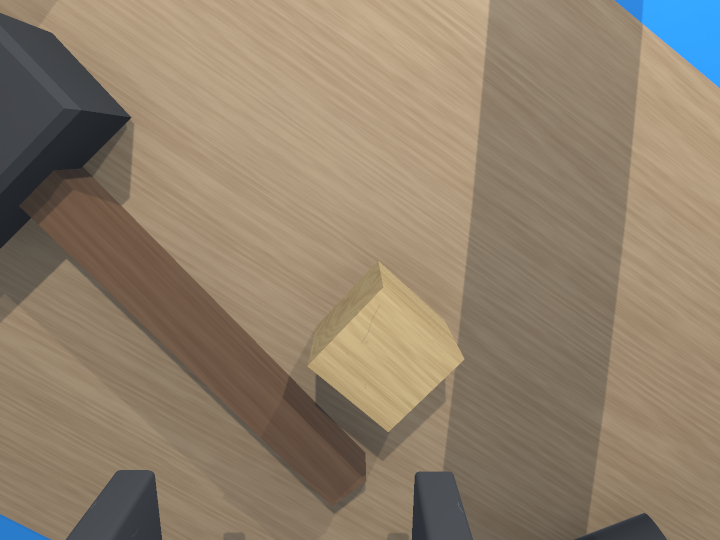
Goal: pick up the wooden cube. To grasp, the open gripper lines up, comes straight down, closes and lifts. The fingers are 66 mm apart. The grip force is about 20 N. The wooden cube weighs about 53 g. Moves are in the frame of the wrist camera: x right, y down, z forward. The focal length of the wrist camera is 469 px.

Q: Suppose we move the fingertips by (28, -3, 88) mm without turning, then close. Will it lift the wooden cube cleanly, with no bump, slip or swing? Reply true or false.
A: false

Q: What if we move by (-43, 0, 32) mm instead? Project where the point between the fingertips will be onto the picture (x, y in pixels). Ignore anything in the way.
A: (172, 453)

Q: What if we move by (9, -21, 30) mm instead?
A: (328, 394)

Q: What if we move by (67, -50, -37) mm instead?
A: (617, 333)

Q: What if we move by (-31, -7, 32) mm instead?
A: (209, 434)
